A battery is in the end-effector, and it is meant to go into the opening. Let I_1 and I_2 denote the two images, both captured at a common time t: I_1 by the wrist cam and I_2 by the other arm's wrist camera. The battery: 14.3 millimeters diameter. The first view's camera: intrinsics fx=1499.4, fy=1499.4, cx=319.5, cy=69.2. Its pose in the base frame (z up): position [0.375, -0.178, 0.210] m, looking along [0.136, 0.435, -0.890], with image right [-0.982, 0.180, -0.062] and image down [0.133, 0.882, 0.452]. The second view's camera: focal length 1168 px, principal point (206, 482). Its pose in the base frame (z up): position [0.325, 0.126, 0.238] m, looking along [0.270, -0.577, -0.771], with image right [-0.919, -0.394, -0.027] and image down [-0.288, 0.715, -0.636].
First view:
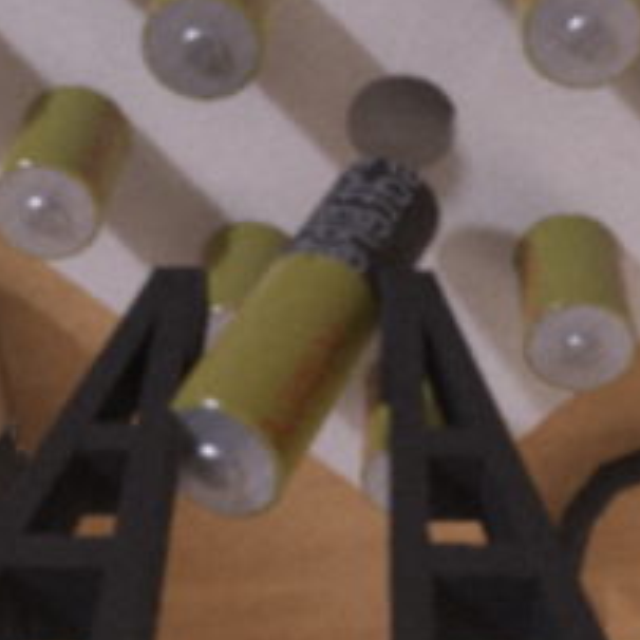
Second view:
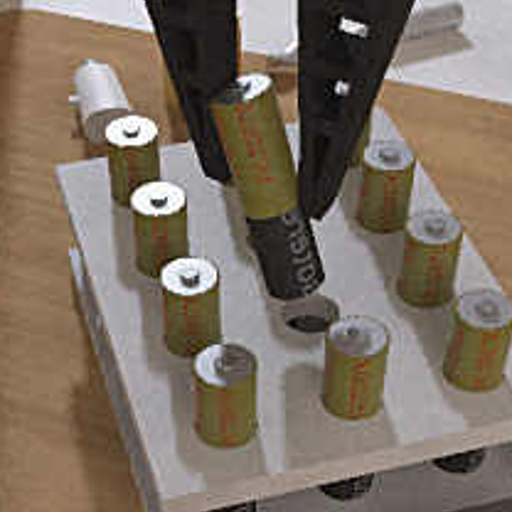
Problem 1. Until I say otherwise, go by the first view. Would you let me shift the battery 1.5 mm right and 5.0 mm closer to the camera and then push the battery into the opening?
Not yet. Swing the battery's rear end 18° right, pivoting on its tip. Then make that move, and slide it straight in.
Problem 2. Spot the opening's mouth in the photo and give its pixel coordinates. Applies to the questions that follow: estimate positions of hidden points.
(402, 124)
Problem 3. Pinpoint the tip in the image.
(387, 207)
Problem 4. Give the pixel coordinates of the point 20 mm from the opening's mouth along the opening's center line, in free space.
(399, 205)
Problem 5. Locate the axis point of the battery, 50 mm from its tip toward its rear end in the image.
(216, 462)
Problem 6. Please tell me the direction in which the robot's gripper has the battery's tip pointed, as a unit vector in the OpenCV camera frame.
[0.37, -0.42, 0.83]
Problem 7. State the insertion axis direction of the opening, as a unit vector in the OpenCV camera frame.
[0.06, -0.45, 0.89]
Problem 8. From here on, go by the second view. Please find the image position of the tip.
(296, 284)
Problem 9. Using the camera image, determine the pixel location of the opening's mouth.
(310, 312)
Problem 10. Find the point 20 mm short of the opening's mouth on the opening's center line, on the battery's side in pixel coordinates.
(313, 250)
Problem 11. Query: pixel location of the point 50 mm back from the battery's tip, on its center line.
(240, 89)
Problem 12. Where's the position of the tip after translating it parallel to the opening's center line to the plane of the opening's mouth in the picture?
(294, 322)
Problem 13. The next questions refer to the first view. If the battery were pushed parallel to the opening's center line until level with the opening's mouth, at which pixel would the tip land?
(389, 157)
